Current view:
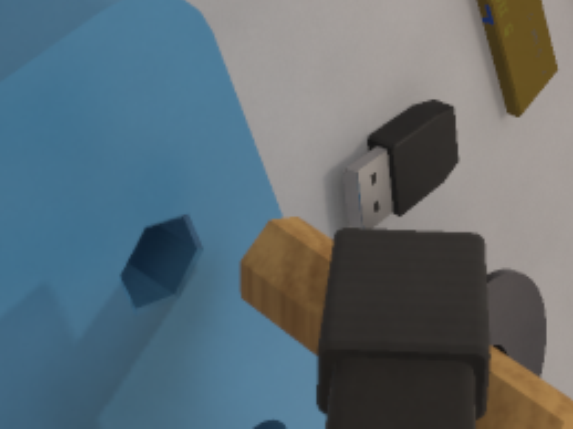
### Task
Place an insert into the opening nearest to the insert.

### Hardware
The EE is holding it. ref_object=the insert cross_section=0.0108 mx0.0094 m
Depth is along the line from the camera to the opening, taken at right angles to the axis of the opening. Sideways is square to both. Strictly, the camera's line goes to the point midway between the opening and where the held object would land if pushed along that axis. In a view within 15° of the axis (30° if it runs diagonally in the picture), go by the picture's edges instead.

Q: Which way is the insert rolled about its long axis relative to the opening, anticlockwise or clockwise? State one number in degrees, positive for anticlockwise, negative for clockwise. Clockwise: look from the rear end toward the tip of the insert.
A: -13

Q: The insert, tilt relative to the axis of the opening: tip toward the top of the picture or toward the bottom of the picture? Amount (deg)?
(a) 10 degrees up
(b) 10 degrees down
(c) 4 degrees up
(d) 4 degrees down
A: c

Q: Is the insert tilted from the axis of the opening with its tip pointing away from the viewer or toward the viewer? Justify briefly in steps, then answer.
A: If it were straight, the insert would be seen about 49° from end-on
It's seen about 58° from end-on
Its rear end leans 58 - 49 = 9° away from the viewer, so its tip points toward the viewer
Answer: toward

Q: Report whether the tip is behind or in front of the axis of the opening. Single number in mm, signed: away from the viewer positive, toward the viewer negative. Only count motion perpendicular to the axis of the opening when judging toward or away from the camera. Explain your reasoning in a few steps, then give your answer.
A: Tip at (269,256), opening at (162,263)
Gap along the axis ≈ 11.5 mm
Pushed straight in, it lands at (210,222)
Its miss has a component of 20.7 px away from the viewer
Scale that way ≈ 5.62 px/mm
Offset = 20.7 / 5.62 = 3.7 mm
Answer: 3.7
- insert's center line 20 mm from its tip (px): (396,346)
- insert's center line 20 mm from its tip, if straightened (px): (390,325)
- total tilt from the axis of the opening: 10 degrees
